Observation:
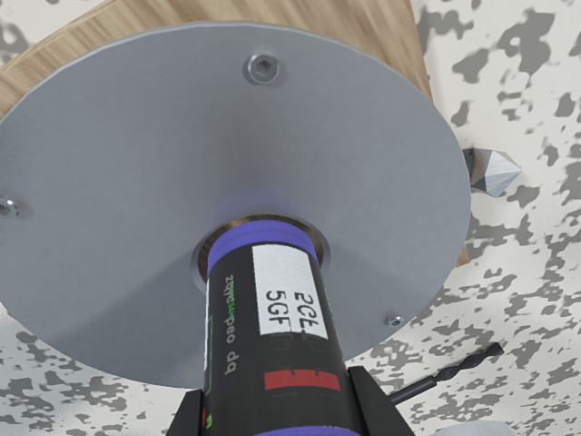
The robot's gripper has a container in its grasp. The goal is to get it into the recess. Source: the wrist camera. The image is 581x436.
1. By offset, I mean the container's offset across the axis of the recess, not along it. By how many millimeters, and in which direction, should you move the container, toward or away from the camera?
5.5 mm away from the camera
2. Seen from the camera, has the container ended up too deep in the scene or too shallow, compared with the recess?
Too shallow
